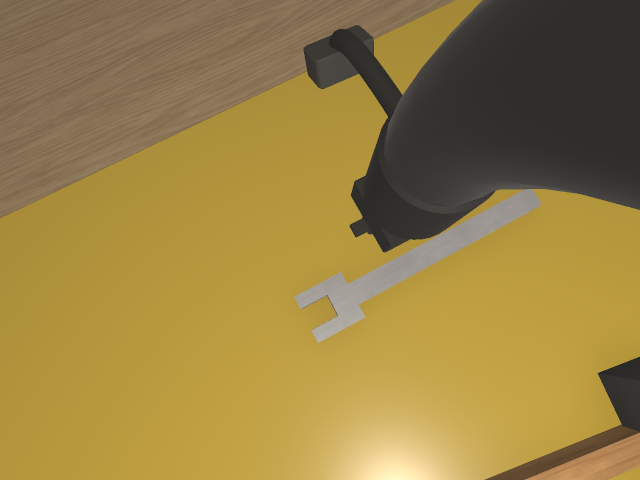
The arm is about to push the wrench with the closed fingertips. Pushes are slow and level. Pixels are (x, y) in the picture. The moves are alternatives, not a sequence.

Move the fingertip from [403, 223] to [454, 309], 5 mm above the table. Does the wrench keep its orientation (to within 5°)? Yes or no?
No

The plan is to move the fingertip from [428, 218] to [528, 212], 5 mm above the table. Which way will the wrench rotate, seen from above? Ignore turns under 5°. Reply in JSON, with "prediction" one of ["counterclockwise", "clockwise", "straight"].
{"prediction": "clockwise"}

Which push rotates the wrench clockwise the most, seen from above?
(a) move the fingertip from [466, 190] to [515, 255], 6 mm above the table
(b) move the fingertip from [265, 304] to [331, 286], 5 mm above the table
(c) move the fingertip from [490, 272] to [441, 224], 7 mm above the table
(a)
